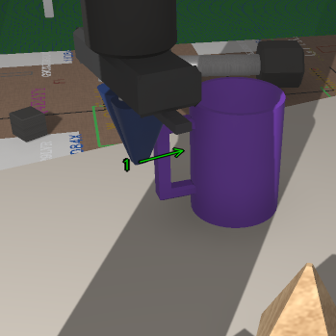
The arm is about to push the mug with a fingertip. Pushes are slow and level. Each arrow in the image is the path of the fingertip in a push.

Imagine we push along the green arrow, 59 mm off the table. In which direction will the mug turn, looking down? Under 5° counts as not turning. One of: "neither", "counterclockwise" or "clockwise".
neither
